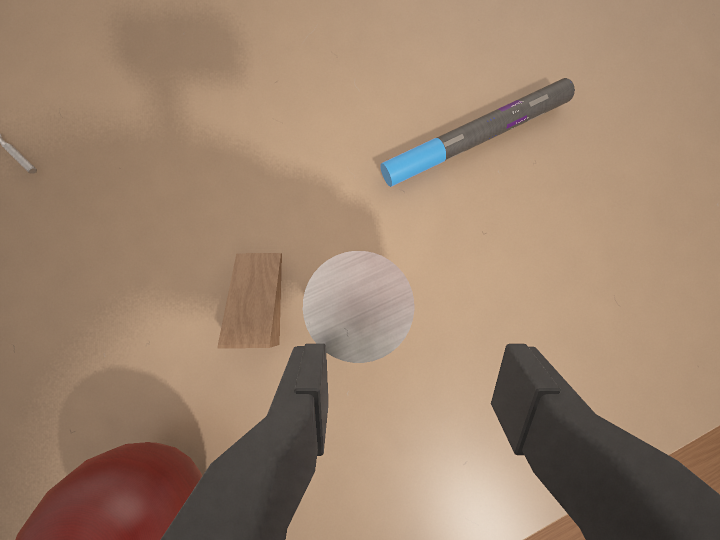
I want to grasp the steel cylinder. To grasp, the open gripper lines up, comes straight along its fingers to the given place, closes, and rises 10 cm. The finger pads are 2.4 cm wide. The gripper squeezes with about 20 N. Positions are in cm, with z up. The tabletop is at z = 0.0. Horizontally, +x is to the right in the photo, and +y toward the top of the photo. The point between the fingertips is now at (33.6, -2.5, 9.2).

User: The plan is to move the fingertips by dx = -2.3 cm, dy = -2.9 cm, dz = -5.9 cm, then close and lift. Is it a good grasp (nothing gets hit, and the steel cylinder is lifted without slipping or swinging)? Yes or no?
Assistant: No
